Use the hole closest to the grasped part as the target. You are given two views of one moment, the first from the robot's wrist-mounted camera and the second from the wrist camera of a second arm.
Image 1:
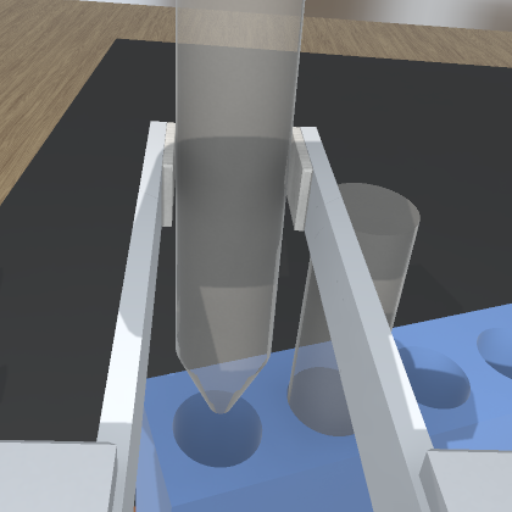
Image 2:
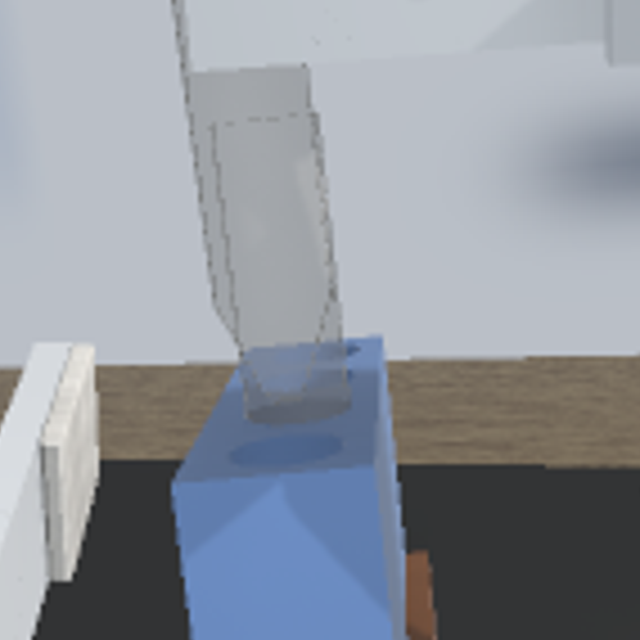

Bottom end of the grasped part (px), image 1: [220, 404]
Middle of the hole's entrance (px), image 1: [217, 426]
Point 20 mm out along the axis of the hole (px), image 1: [221, 380]
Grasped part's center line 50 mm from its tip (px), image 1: [226, 273]
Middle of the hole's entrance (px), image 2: [286, 450]
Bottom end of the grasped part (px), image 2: [286, 402]
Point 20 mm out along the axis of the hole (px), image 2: [276, 367]
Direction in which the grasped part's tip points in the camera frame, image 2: [0.11, 0.96, 0.25]
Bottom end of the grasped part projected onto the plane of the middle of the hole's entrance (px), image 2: [292, 450]
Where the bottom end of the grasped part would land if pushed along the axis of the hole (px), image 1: [217, 430]

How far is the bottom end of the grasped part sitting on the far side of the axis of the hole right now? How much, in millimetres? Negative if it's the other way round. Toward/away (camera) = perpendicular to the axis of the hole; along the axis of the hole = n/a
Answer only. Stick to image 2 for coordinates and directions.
-1

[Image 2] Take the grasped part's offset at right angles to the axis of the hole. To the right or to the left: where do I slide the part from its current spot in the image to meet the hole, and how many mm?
To the left, 1 mm

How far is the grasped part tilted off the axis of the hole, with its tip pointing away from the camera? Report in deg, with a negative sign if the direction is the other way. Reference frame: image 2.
2
